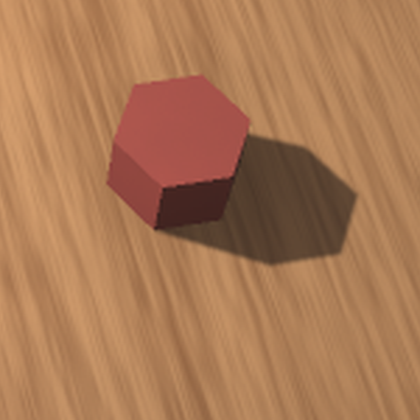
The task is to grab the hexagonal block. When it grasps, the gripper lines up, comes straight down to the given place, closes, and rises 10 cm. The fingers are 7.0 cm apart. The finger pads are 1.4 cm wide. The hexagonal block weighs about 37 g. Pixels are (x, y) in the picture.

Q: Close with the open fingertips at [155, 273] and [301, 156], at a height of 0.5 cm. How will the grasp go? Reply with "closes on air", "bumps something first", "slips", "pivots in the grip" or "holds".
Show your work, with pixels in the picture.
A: Way in: clear.
The fingers overlap it by 2.3 cm from their tips.
They meet a corner or a slope.
That's too steep for friction to hold.
Answer: slips
